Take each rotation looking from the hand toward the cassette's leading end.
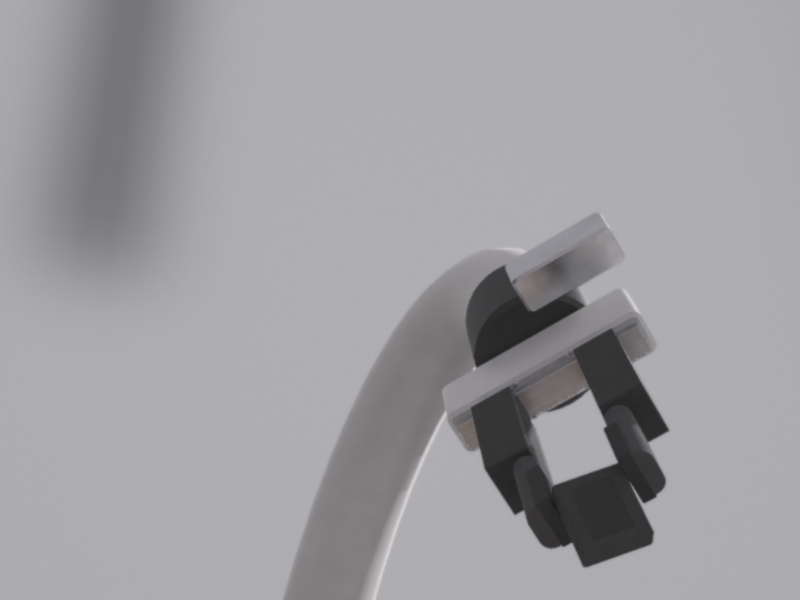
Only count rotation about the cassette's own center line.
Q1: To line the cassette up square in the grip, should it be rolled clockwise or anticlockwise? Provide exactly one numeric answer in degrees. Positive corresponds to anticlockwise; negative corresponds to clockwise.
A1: -18
